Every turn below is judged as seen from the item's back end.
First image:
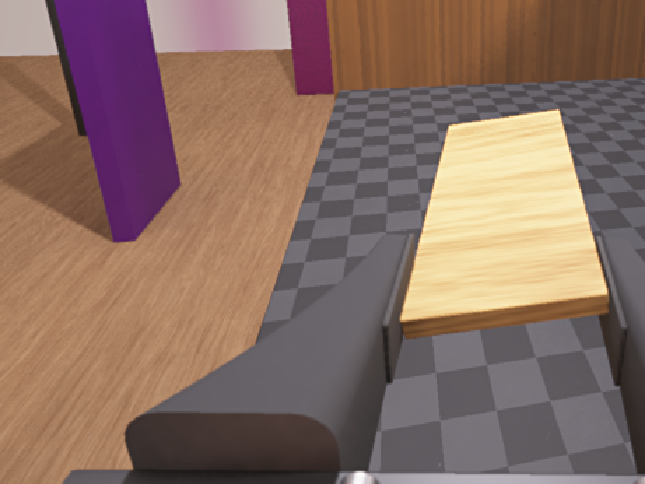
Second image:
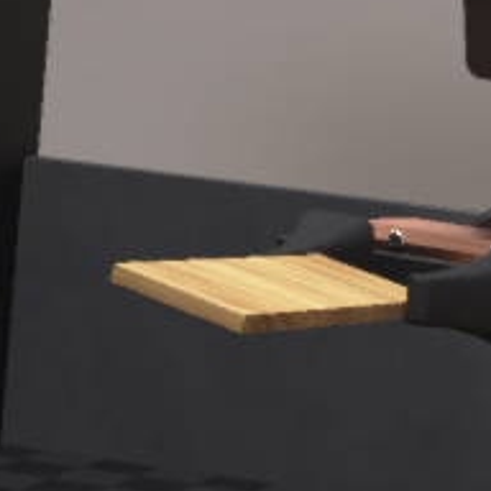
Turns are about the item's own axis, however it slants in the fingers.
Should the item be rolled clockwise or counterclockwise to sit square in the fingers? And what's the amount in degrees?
10° clockwise
